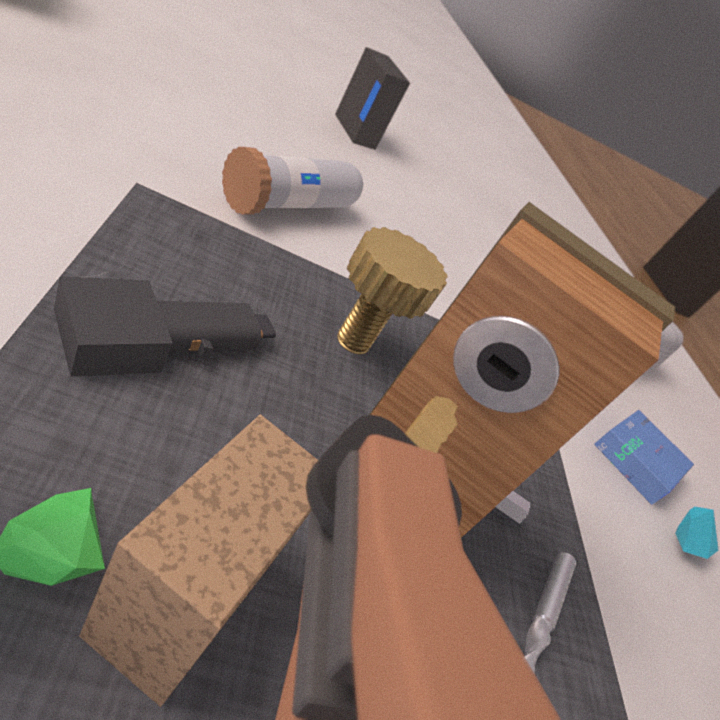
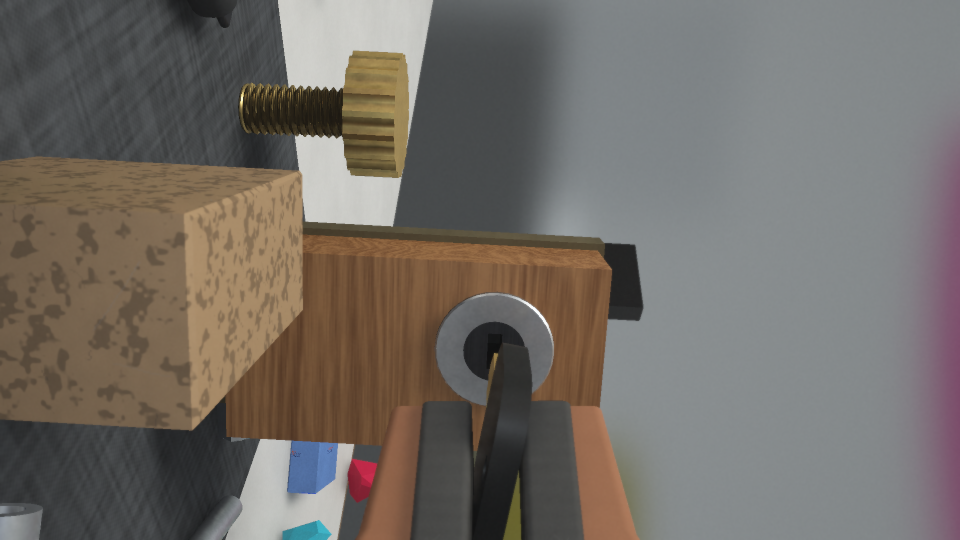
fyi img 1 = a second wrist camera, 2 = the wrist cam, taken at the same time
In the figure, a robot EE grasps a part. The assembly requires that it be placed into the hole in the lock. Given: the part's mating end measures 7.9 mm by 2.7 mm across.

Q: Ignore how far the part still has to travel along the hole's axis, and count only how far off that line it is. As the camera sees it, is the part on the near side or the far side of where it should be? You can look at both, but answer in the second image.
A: the near side
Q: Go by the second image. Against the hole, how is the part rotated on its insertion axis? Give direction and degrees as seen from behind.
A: Clockwise 8°
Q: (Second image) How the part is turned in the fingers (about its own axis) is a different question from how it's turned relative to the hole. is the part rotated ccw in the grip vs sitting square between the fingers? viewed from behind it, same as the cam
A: no
